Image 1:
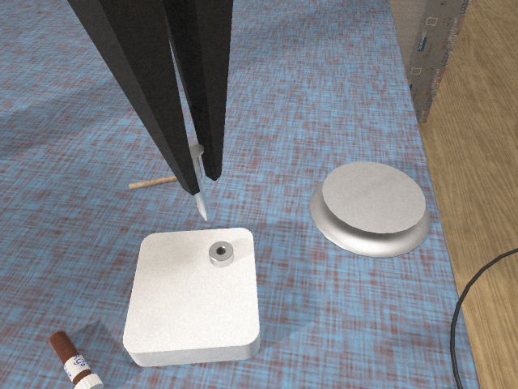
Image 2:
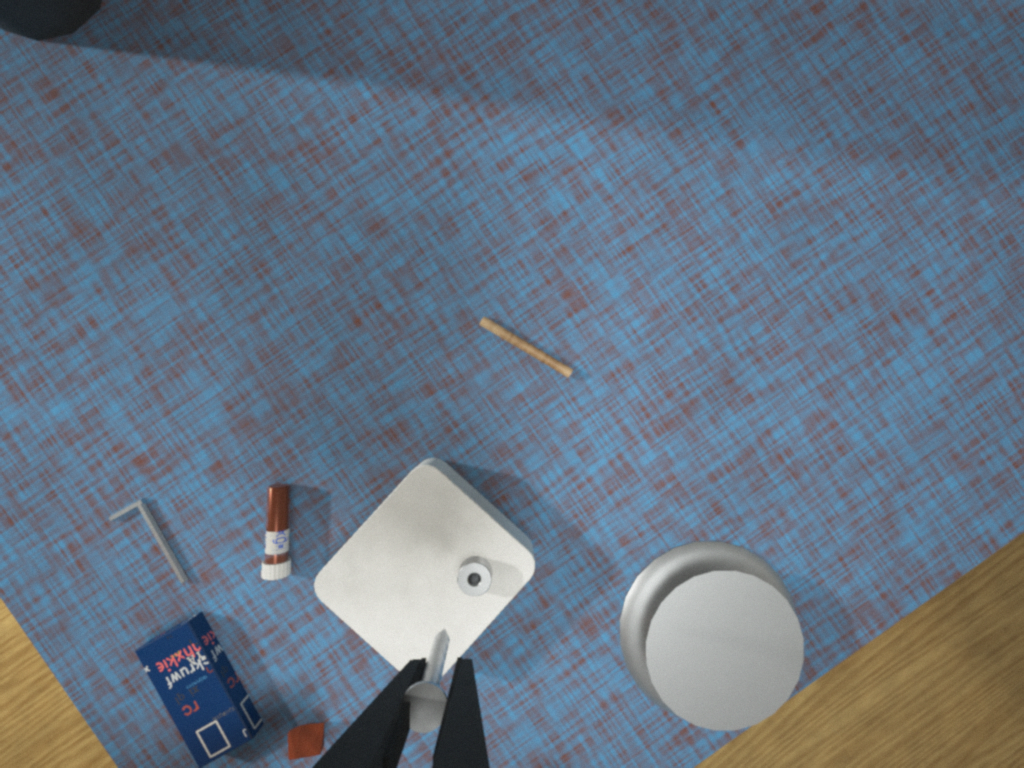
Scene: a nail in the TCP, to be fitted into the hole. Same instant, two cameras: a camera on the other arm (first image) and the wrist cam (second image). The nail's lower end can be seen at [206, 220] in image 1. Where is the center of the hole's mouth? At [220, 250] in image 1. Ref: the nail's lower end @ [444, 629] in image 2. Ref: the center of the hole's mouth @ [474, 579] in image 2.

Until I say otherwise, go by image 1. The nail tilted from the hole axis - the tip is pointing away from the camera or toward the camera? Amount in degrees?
5.4 degrees toward
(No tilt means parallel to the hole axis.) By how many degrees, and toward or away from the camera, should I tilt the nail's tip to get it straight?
5.4 degrees, away from the camera.
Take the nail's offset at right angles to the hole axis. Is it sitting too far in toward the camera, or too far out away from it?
Too far in toward the camera
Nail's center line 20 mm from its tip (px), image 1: [200, 193]
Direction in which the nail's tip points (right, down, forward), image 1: [0.06, 0.75, 0.66]
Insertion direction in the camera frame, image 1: [0.01, 0.69, 0.72]
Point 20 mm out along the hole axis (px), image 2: [470, 600]
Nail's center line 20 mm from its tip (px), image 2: [437, 656]
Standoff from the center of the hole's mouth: 39 mm
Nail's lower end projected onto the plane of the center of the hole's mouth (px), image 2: [456, 584]
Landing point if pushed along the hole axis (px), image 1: [213, 259]
